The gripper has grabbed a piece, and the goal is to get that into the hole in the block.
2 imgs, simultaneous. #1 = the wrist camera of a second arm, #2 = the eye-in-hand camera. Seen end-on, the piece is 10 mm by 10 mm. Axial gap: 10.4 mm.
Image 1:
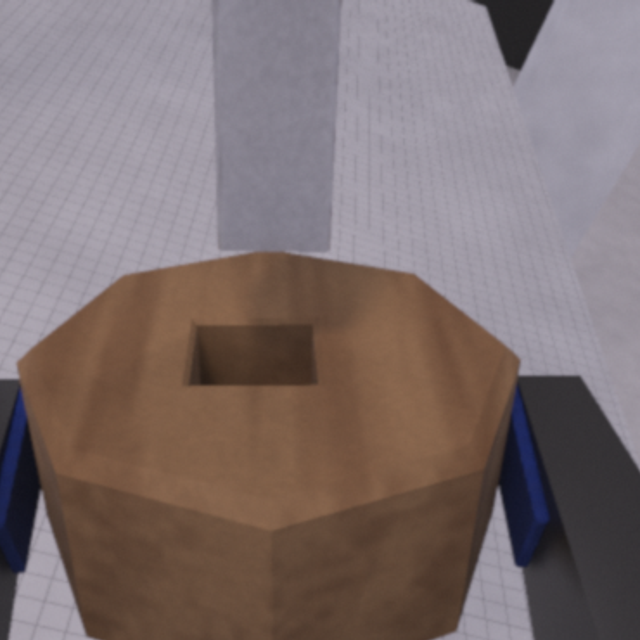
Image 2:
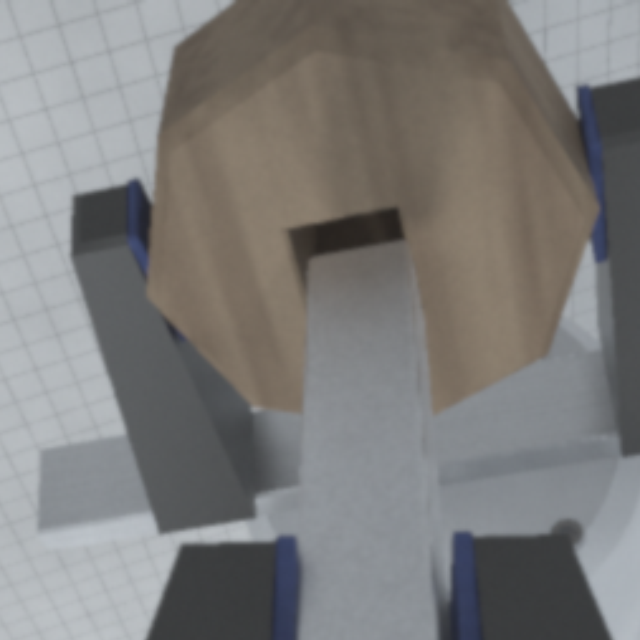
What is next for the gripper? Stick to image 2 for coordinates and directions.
Tilt the piece's back end 4.3 degrees further from the camera, pivoting on its tip. Shift the piece 1.3 mm to the left and 3.9 mm further from the camera. Then push it straight in.

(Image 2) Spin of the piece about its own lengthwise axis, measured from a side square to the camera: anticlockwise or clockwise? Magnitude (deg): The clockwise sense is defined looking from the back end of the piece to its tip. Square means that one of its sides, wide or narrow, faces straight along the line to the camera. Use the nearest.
9.8 degrees anticlockwise

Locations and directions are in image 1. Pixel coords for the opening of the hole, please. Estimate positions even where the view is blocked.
(254, 349)

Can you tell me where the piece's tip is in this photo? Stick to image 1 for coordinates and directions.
(274, 233)

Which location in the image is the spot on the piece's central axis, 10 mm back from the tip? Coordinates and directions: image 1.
(275, 121)

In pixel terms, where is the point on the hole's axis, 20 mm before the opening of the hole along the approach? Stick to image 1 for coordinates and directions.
(250, 141)

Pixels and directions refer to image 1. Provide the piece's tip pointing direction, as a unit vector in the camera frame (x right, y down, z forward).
[-0.02, 0.86, 0.51]

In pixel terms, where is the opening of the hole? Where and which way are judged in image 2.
(354, 268)

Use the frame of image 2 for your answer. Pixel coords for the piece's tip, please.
(367, 294)

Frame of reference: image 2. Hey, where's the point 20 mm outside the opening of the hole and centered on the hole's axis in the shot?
(356, 386)

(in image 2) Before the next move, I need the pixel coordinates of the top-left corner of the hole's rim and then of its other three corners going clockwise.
(286, 231), (398, 208), (419, 304), (313, 324)

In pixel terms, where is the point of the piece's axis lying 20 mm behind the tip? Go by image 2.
(370, 411)

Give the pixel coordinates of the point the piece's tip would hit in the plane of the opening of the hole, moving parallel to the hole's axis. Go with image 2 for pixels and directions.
(366, 236)

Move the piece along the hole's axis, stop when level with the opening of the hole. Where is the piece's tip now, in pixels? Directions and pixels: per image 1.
(274, 331)
